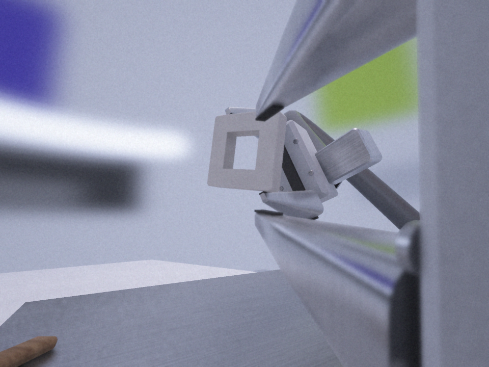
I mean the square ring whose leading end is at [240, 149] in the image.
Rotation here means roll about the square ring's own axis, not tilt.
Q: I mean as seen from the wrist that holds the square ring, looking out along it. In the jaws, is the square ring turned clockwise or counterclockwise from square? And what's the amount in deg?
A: Counterclockwise, 30.1°
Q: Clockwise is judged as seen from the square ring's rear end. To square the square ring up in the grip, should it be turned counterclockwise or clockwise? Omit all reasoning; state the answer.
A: Clockwise
